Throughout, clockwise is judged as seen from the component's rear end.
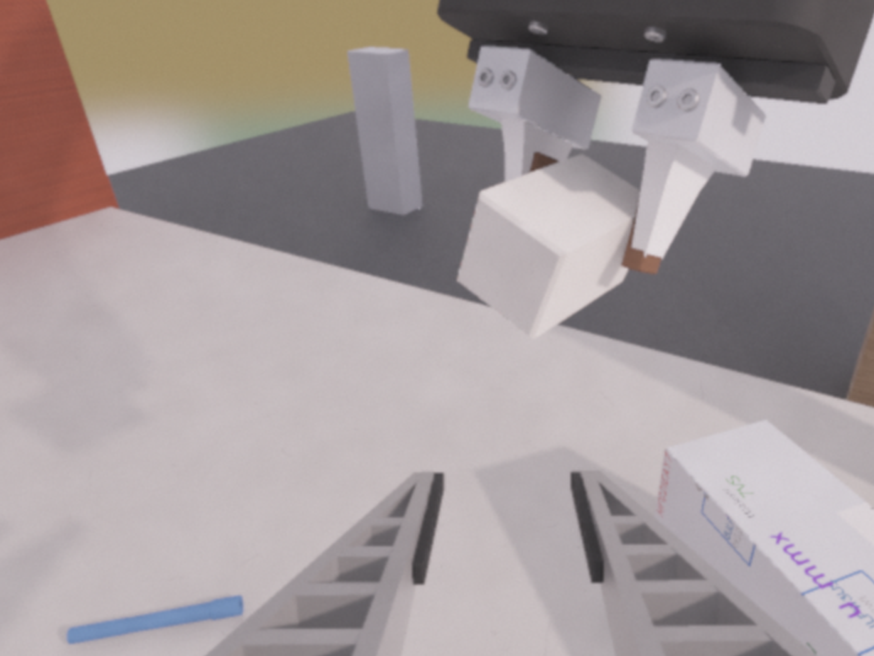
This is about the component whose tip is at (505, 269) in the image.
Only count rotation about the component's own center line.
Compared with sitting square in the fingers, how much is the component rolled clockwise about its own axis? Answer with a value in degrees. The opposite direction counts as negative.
-20
